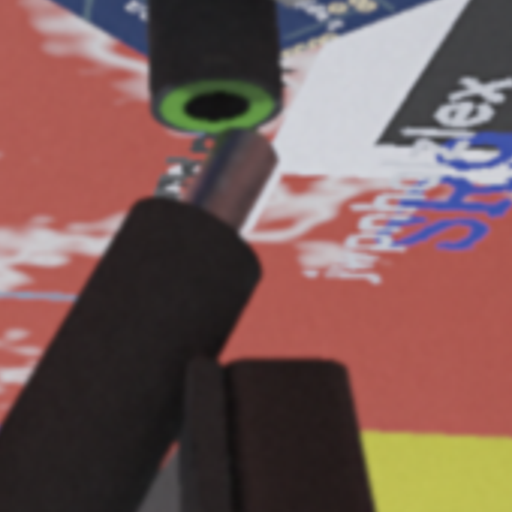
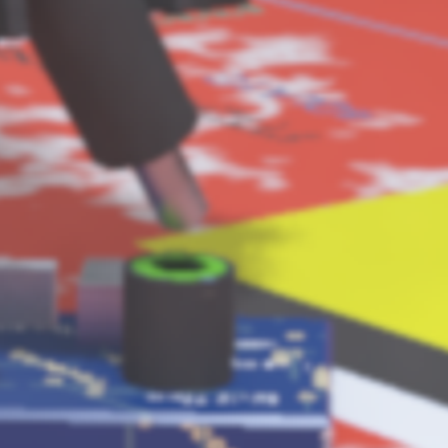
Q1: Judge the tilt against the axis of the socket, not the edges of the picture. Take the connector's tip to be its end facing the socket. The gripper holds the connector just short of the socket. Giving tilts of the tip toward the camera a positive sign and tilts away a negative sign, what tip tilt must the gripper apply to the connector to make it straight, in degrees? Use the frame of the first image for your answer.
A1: +10°
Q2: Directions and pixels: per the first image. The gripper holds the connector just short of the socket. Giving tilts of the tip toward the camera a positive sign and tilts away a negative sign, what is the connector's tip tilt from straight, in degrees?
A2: -10°
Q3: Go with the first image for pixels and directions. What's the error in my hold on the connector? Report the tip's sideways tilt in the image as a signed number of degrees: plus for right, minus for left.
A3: 28°
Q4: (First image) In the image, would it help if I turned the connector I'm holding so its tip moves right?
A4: No
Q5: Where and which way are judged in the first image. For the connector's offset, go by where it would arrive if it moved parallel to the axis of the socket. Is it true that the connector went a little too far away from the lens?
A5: No
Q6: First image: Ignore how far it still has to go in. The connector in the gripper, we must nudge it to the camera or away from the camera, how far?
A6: Away from the camera, 1.2 mm.
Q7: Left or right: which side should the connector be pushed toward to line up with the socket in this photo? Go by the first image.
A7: left
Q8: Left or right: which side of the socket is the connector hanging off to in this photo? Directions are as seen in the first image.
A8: right
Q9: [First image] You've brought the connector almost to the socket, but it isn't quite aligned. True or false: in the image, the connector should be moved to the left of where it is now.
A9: True
